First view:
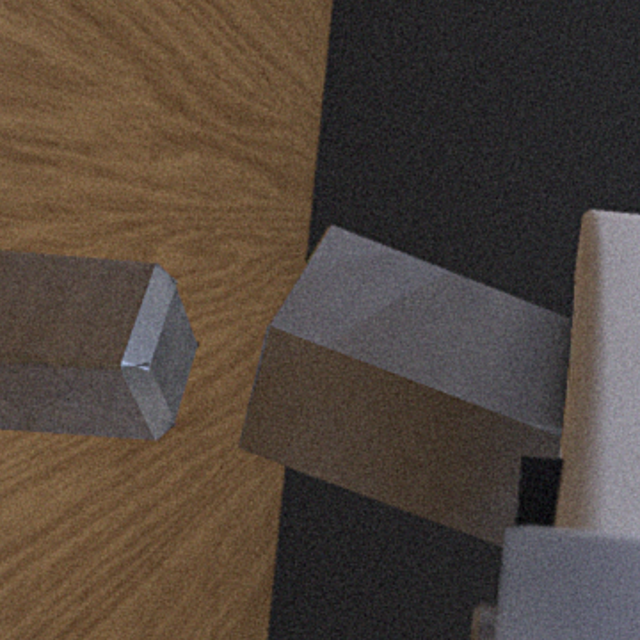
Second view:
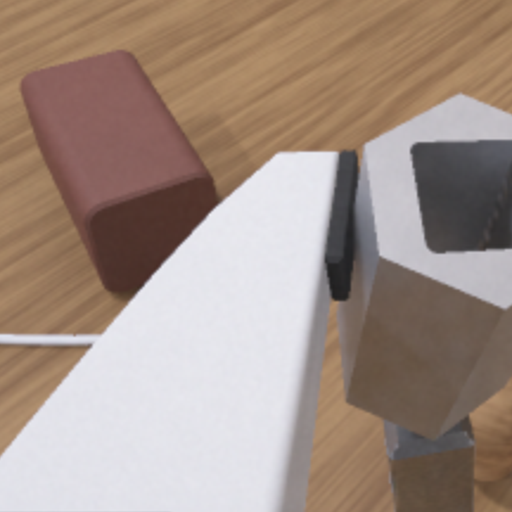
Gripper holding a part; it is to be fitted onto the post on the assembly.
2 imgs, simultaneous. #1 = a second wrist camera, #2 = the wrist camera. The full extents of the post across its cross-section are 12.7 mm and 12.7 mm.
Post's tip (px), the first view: (175, 354)
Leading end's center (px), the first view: (297, 343)
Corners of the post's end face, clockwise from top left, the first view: (175, 276), (200, 344), (174, 430), (146, 366)
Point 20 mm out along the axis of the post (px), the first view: (386, 370)
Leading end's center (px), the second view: (420, 351)
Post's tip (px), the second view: (425, 409)
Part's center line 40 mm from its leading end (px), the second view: (477, 201)
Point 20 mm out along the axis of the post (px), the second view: (420, 326)
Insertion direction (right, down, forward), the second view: [0.00, 0.71, 0.70]
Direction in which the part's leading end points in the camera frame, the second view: [-0.19, 0.53, 0.83]
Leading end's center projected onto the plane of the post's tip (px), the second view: (422, 395)
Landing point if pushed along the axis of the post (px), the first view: (181, 334)
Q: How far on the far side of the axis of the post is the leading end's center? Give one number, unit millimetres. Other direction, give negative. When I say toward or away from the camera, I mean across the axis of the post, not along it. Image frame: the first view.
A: +1.5
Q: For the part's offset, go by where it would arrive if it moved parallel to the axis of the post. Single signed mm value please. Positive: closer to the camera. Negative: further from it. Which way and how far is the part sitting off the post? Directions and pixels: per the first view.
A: -1.5
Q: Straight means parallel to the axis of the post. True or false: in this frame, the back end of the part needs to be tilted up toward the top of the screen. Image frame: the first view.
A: True
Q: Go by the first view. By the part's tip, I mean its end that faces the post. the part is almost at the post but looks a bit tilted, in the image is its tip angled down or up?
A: its tip is angled up.
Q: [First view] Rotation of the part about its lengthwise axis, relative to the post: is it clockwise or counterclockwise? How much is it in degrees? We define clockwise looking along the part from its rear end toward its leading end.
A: 0°
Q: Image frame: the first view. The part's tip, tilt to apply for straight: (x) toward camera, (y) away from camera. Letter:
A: x
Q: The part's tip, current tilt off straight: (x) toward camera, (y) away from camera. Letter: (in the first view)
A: y
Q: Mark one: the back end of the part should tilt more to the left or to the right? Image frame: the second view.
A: left
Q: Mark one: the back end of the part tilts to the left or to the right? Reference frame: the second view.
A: right
